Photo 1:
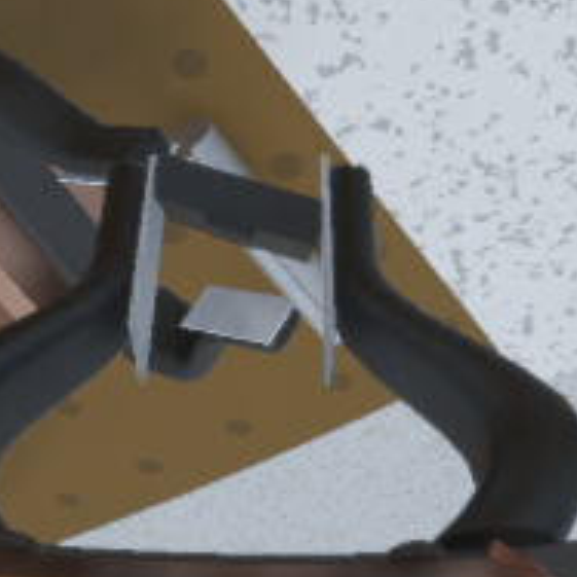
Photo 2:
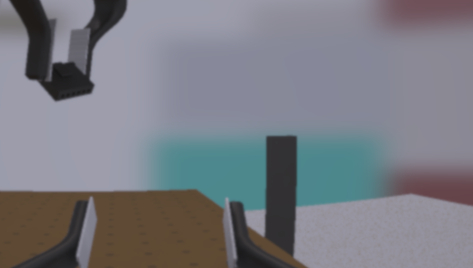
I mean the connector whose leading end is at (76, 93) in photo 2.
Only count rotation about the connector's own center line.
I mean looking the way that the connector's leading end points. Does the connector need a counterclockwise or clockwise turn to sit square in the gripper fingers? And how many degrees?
Counterclockwise, 17 degrees
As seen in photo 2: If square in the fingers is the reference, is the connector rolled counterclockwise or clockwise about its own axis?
Counterclockwise
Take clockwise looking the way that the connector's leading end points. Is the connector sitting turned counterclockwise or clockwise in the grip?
Clockwise
